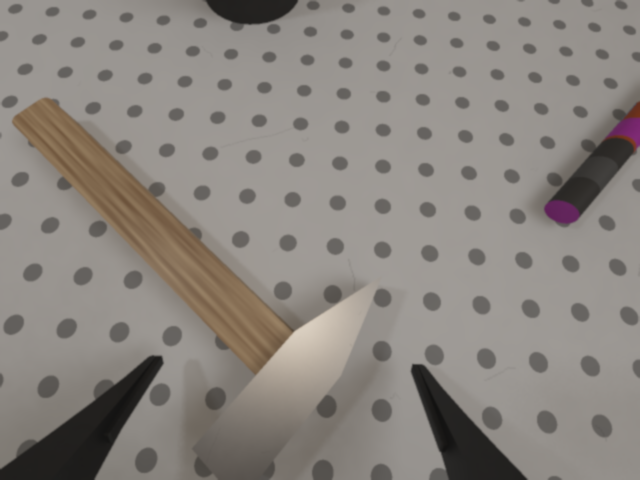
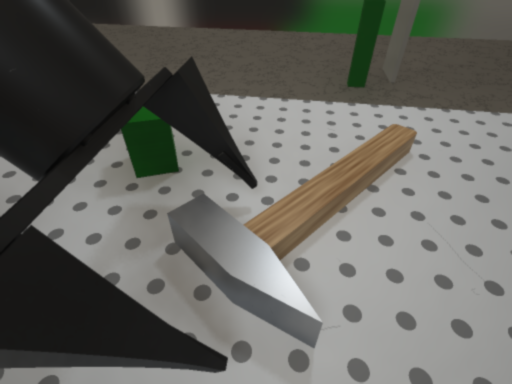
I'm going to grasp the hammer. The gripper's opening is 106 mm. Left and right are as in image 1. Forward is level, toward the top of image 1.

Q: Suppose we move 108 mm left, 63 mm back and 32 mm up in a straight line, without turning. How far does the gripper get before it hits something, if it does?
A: All the way
